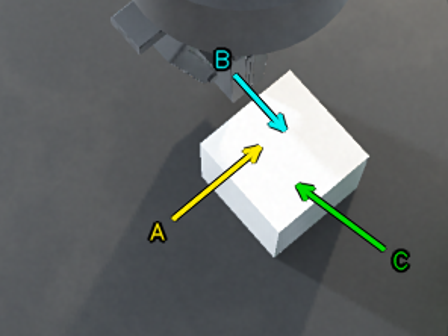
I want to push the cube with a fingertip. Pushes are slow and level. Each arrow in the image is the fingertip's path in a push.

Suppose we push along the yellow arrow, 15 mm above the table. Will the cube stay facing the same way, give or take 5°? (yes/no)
no
